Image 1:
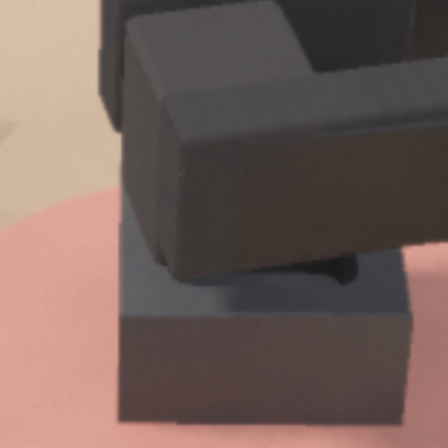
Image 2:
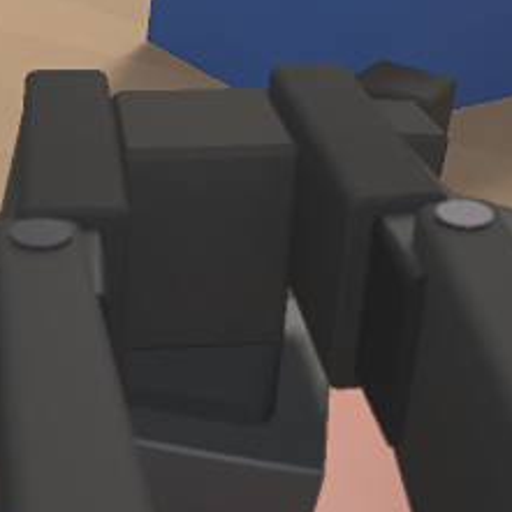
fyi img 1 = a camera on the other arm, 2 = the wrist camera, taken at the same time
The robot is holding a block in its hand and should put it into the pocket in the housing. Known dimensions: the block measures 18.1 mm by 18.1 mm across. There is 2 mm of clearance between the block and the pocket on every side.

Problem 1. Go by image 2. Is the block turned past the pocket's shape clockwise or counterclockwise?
counterclockwise
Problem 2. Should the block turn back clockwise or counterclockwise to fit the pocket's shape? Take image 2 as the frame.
clockwise
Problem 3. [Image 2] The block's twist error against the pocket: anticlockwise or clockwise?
The twist error is anticlockwise.
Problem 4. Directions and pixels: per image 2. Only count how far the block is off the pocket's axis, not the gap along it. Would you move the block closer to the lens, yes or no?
Yes
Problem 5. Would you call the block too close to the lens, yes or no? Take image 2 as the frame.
No
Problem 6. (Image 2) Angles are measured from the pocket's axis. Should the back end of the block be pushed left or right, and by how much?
Right, 6°
